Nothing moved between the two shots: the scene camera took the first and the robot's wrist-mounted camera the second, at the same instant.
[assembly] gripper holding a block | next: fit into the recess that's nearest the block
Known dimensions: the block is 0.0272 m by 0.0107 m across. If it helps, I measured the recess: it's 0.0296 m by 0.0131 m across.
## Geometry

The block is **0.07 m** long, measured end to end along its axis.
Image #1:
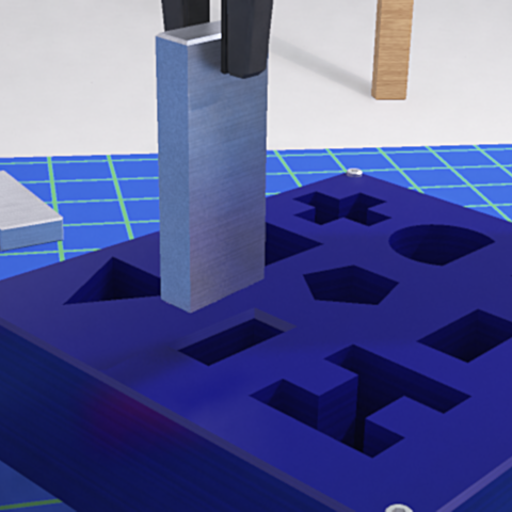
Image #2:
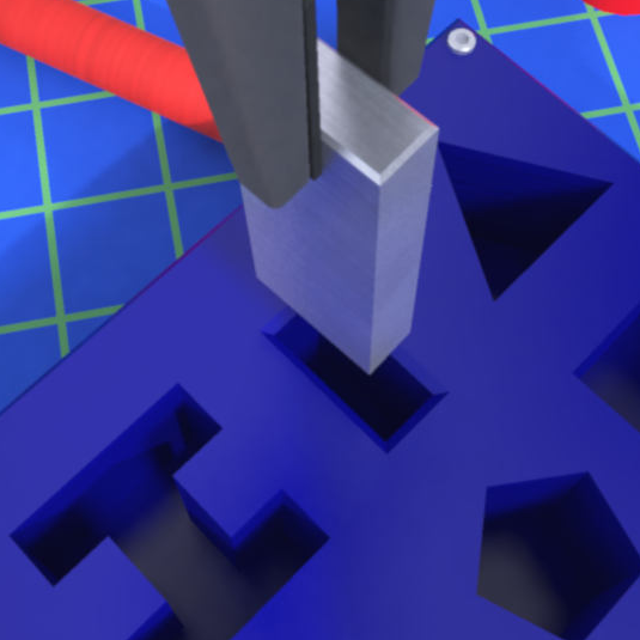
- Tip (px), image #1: (214, 291)
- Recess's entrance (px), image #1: (232, 335)
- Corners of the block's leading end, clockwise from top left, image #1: (165, 301), (235, 270), (259, 280), (190, 313)
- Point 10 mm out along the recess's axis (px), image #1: (233, 302)
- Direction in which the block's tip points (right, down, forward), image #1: [-0.07, 0.90, 0.43]
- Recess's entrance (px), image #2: (353, 360)
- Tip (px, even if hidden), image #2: (332, 305)
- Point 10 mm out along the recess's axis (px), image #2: (356, 342)
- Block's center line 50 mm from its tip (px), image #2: (328, 169)
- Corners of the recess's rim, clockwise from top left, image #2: (273, 330), (322, 286), (434, 391), (386, 439)
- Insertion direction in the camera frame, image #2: [-0.01, 0.43, 0.90]
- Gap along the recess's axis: 15.3 mm
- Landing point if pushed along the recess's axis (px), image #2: (329, 335)
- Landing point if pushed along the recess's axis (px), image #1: (213, 342)

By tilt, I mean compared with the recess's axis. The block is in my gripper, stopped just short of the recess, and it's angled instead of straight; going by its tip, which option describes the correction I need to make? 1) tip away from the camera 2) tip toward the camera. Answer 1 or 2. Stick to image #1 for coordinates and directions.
2

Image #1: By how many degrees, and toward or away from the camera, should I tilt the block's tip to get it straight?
3 degrees, toward the camera.

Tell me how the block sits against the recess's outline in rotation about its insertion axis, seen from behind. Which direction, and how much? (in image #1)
Counterclockwise, 2 degrees

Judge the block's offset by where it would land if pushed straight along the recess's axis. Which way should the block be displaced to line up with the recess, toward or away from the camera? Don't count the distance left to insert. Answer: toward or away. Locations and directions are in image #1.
away

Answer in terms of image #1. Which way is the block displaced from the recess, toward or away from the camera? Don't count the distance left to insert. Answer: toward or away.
toward

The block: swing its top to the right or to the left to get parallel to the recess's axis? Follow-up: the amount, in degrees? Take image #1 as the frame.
0°
